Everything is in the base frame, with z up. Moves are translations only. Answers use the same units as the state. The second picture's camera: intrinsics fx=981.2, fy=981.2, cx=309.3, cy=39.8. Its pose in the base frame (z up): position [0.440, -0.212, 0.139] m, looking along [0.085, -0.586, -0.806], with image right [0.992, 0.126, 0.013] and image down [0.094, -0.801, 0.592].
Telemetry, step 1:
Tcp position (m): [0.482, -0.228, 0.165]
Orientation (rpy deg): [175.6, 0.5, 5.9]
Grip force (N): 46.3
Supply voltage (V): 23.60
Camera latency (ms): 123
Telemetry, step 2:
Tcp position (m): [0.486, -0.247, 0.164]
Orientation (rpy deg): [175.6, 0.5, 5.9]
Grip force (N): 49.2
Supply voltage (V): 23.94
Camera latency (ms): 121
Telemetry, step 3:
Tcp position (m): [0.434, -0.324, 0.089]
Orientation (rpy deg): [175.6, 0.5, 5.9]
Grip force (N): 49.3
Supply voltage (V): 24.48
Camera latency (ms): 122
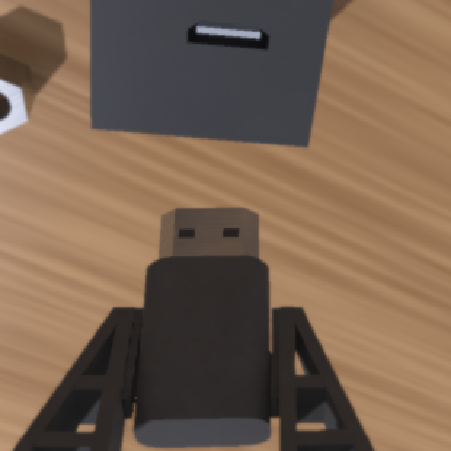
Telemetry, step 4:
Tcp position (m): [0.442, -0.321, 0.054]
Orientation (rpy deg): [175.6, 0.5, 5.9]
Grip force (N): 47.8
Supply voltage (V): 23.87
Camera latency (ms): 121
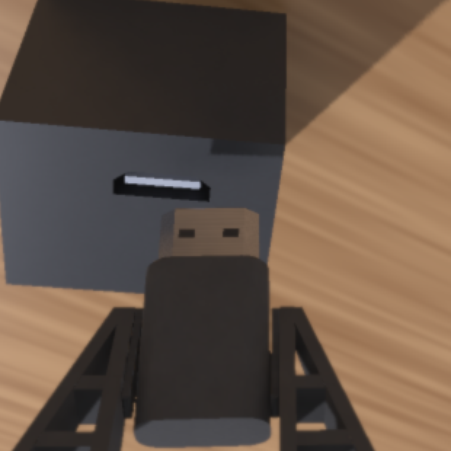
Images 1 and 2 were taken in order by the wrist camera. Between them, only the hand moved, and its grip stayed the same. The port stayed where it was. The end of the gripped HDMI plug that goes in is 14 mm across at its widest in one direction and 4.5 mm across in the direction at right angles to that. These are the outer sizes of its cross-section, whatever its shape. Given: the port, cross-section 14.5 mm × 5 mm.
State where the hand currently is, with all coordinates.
[0.442, -0.321, 0.054]
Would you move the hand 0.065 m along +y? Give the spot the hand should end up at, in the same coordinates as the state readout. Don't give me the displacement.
[0.442, -0.256, 0.054]
